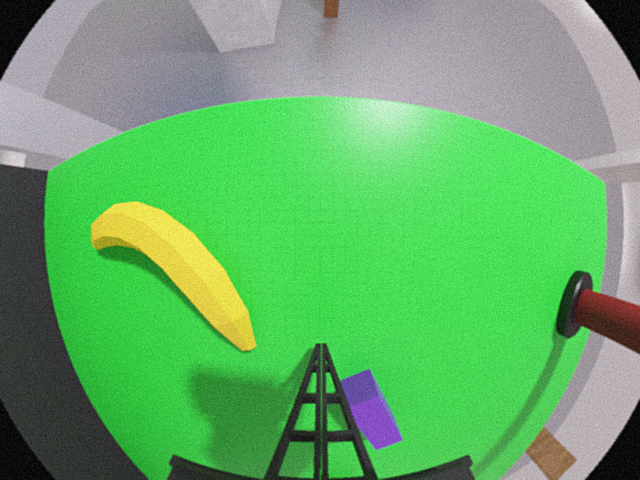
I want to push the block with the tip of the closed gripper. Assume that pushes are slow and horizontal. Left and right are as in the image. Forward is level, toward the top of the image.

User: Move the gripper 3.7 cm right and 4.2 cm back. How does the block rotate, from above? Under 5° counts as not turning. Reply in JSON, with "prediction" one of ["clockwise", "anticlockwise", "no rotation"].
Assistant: {"prediction": "clockwise"}

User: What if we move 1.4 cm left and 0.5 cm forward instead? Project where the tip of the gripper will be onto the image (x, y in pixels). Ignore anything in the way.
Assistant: [300, 339]

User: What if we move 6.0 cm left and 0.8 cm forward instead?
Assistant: [233, 330]
